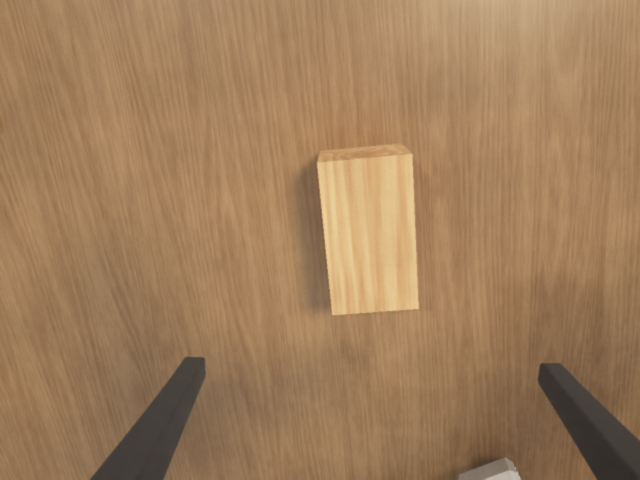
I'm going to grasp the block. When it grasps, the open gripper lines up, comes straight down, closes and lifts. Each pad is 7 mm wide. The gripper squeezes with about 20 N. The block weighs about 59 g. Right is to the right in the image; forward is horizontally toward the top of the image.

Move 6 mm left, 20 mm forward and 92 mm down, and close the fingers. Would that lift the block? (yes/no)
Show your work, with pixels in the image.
Open fingertips: (240, 214) and (450, 216)
Their height above the table: 26 mm
Way in: clear.
The fingers overlap it by 10 mm from their tips.
Width at the pads: 40 mm
Once gripped, the pads press on it about 10° from head-on.
Weight: about 59 g
Center of mass: (367, 227), 8 mm horizontally from the middle of where it's gripped
The pads can hold that.
Answer: yes
